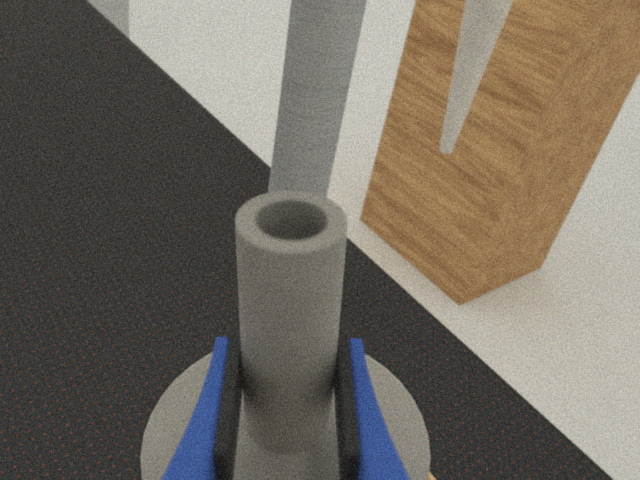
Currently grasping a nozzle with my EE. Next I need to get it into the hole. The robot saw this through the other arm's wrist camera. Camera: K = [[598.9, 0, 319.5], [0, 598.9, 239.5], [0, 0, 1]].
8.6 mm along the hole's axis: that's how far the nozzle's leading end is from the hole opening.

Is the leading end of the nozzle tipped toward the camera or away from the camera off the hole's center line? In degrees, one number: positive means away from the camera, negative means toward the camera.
5
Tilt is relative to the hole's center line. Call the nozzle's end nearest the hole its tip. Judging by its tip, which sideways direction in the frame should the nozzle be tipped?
Right
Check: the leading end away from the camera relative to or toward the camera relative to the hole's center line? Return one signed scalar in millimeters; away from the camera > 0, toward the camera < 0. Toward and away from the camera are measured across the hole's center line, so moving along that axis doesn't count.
12.2
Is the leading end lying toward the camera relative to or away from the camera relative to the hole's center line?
Away
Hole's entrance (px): (291, 219)
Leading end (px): (445, 150)
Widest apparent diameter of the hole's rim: 73 px
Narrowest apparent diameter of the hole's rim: 40 px
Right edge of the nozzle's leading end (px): (451, 151)
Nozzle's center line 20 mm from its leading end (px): (479, 31)
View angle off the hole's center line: 56 degrees
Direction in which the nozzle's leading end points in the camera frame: [-0.11, 0.75, 0.65]
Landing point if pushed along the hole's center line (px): (437, 194)
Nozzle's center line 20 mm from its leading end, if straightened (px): (468, 26)
